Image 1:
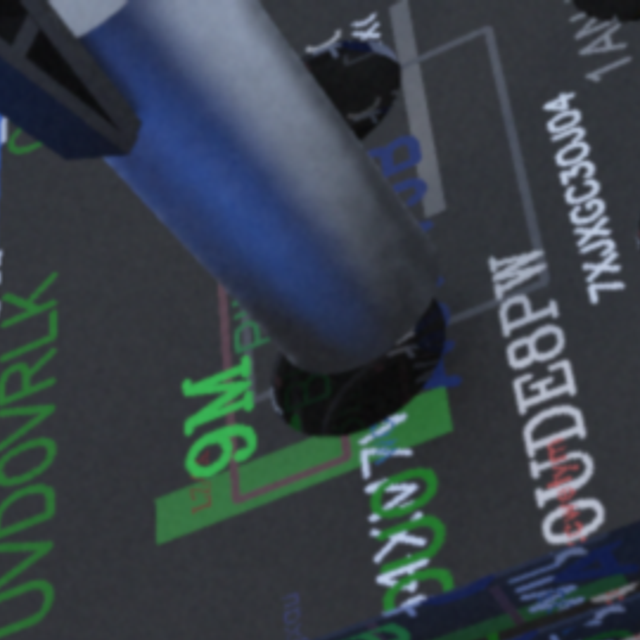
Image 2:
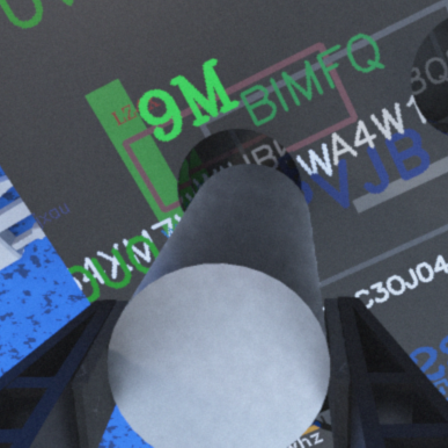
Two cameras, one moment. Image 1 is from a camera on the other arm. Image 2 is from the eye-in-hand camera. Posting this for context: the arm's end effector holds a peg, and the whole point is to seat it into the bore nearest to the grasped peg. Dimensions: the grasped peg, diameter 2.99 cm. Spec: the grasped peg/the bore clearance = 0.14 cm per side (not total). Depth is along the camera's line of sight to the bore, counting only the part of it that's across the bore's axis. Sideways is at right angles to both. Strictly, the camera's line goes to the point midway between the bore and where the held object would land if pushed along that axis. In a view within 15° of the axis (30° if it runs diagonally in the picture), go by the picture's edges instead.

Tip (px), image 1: (358, 298)
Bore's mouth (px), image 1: (356, 356)
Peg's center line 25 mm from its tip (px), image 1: (269, 189)
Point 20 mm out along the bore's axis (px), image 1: (297, 277)
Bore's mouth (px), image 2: (239, 189)
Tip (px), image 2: (249, 223)
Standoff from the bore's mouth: 10.9 mm
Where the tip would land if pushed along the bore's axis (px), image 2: (252, 207)
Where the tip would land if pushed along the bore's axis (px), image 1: (388, 340)
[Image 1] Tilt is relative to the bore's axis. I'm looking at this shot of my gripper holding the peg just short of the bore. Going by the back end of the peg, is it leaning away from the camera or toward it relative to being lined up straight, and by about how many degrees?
Away from the camera, 3°
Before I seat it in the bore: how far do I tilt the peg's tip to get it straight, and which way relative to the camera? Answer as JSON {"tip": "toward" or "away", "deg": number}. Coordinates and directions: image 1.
{"tip": "away", "deg": 3}
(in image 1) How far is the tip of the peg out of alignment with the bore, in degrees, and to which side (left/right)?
3 degrees, right
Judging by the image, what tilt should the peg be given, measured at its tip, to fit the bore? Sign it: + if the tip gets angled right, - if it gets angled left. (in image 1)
-3°
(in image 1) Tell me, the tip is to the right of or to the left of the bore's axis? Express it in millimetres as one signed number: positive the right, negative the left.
+5.8
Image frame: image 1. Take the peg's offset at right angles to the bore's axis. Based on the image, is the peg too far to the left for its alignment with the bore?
No
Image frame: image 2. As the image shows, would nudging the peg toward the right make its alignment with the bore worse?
Yes
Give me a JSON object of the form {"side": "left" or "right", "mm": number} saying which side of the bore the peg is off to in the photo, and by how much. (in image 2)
{"side": "right", "mm": 4.2}
